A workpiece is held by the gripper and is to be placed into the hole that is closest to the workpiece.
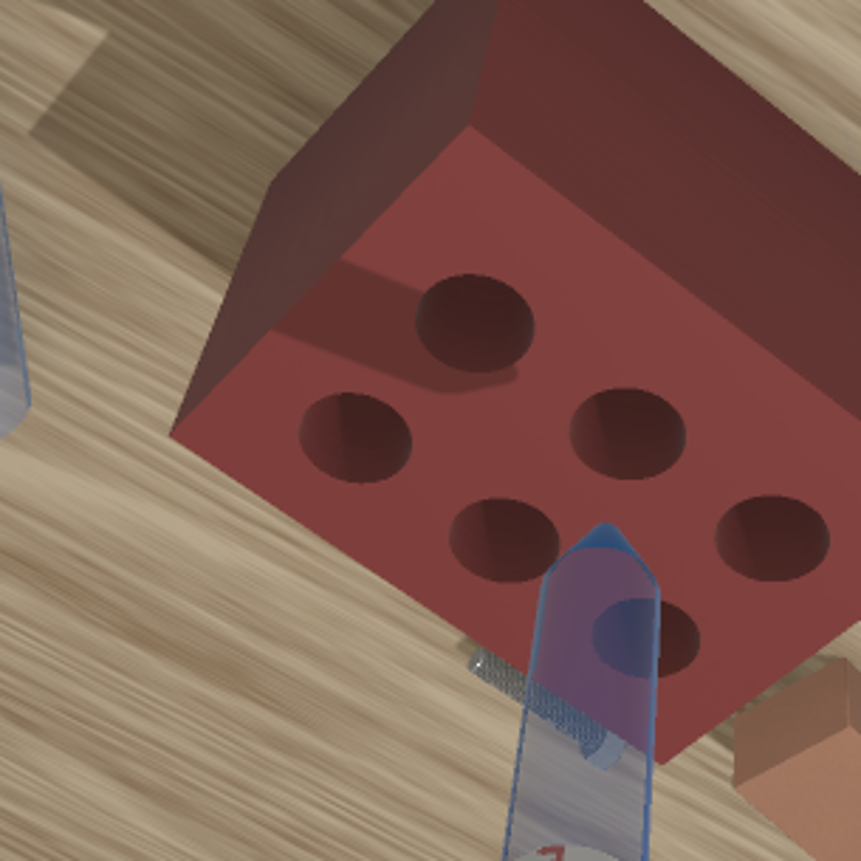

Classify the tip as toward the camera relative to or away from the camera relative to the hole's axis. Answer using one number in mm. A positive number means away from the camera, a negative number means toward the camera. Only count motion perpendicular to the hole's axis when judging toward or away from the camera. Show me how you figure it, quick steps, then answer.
Tip at (606, 534), hole at (627, 434)
Gap along the axis ≈ 19.9 mm
Pushed straight in, it lands at (618, 398)
Its miss has a component of 35.4 px toward the camera
Scale that way ≈ 7.99 px/mm
Offset = 35.4 / 7.99 = 4.4 mm
=> -4.4

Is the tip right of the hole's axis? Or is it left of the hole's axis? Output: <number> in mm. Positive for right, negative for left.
-1.2

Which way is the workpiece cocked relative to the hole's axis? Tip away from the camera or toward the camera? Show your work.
If it were straight, the workpiece would be seen about 42° from end-on
It's seen about 35° from end-on
Its back end leans 42 - 35 = 7° toward the camera, so its tip points away from the camera
=> Away

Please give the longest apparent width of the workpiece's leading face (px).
29 px

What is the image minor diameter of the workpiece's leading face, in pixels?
24 px

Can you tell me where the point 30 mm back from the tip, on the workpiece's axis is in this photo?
(584, 763)

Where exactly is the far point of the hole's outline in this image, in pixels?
(623, 480)
